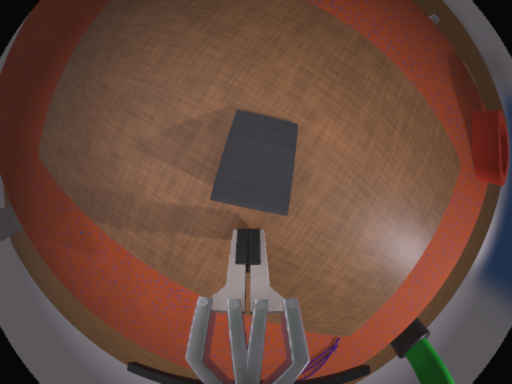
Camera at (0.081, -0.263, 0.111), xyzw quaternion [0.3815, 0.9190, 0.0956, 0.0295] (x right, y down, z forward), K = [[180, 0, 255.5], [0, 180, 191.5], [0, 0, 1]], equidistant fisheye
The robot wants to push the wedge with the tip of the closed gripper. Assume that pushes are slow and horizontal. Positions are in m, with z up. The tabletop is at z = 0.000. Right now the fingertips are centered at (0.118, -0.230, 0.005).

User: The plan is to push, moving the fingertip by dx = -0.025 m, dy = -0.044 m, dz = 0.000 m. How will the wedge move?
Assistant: It slides, and turns clockwise by about 35° (seen from above).

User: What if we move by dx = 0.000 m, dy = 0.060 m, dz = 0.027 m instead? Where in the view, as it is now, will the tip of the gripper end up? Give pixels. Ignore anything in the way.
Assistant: (314, 306)

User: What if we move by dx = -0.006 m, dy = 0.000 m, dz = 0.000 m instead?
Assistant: (255, 229)

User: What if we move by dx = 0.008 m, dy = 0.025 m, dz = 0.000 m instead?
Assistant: (266, 265)

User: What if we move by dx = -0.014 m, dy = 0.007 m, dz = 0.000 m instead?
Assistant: (271, 227)
